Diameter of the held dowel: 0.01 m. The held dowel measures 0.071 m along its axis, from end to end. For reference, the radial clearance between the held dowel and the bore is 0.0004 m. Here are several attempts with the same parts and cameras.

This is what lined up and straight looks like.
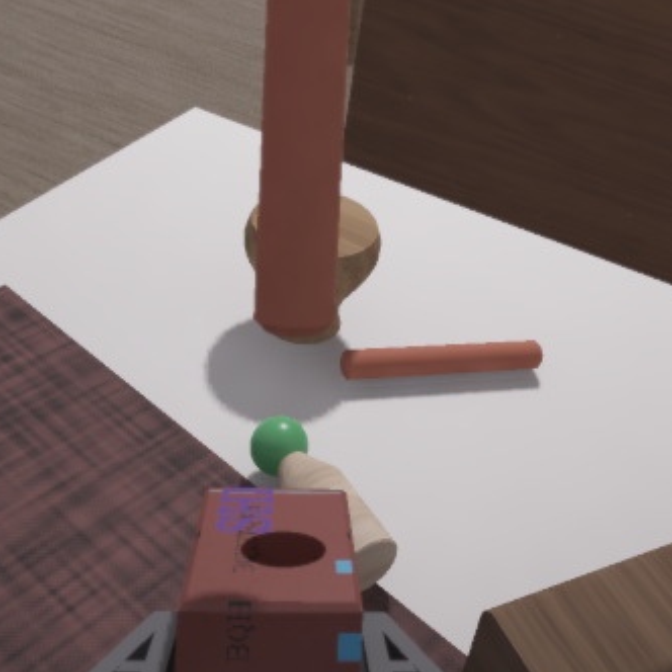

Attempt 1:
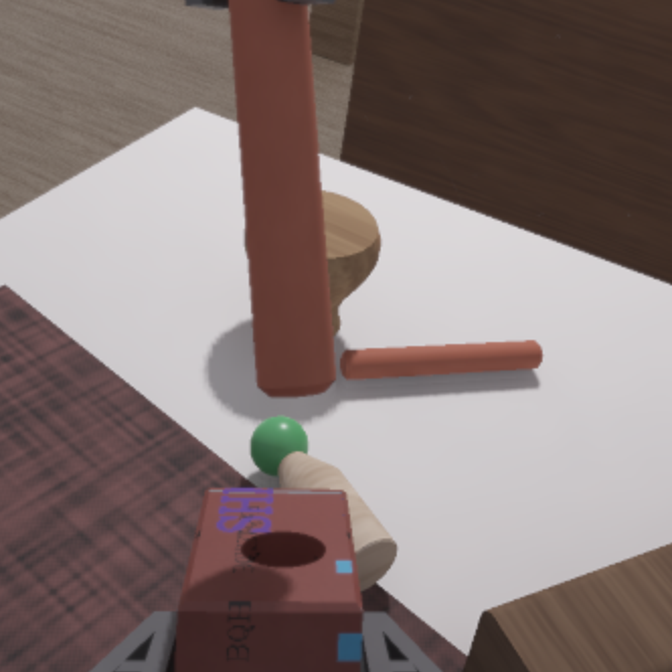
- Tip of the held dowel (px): (297,393)
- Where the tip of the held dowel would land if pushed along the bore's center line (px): (290,544)

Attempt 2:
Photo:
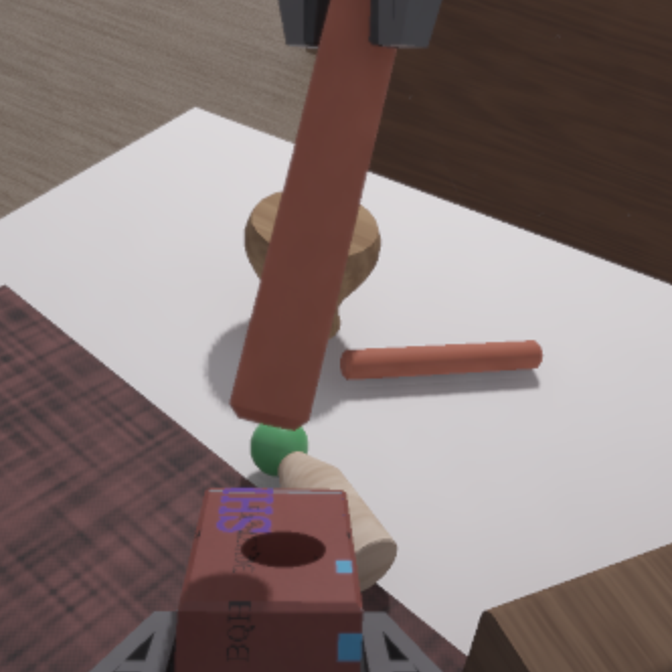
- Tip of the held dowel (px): (266,424)
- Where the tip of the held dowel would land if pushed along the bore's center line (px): (260,557)

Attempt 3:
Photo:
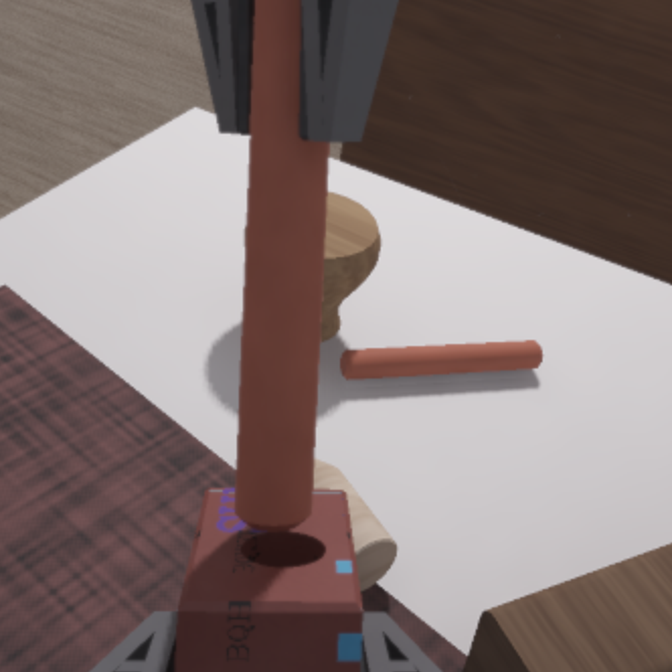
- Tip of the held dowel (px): (272,520)
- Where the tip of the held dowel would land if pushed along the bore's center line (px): (272,537)

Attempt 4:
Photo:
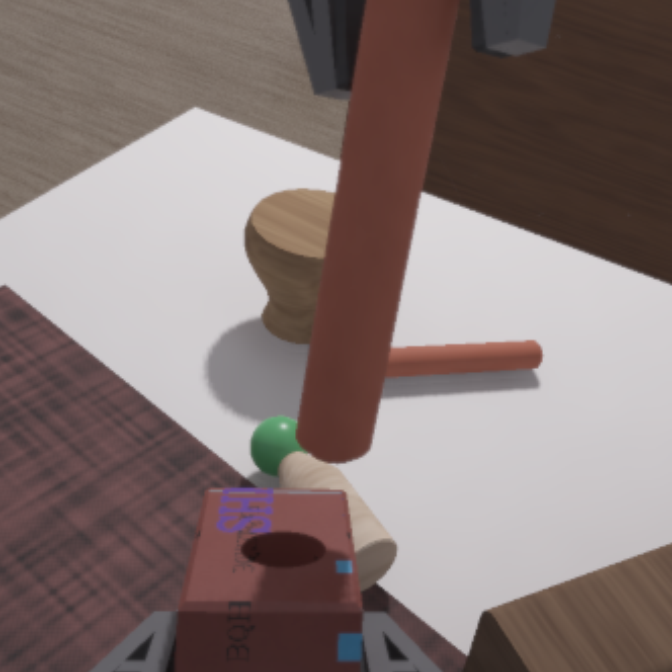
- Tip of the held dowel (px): (332,446)
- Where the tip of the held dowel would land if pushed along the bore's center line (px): (327,535)

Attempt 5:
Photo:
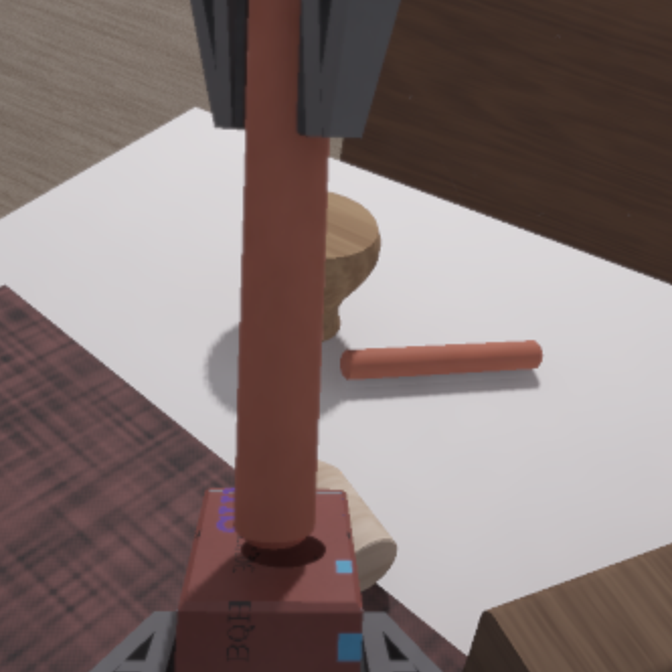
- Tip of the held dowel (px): (273,536)
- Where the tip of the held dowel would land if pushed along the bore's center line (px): (272,558)

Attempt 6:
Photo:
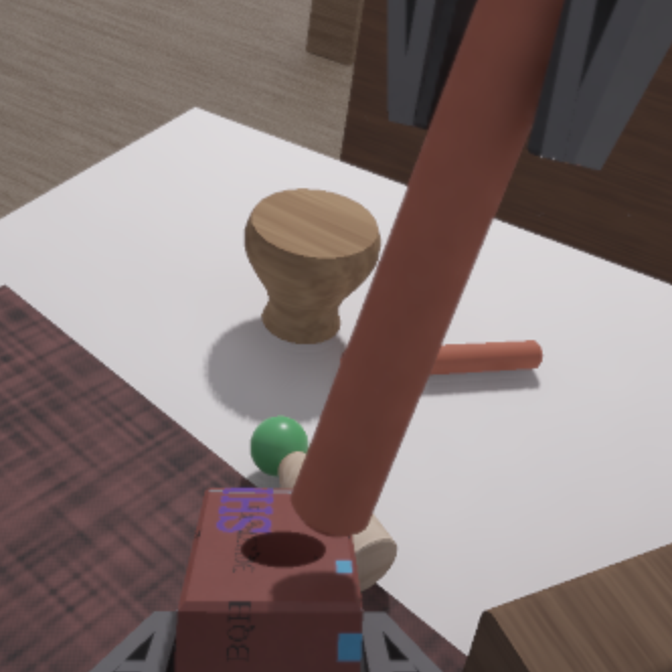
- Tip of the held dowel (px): (326,517)
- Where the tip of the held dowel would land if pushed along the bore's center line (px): (324,569)

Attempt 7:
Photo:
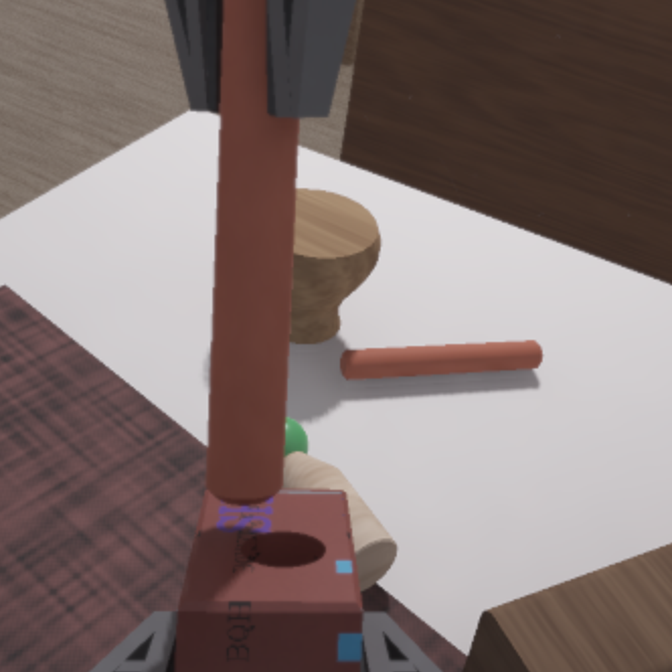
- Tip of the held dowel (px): (244,495)
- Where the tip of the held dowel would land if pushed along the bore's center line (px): (242,531)
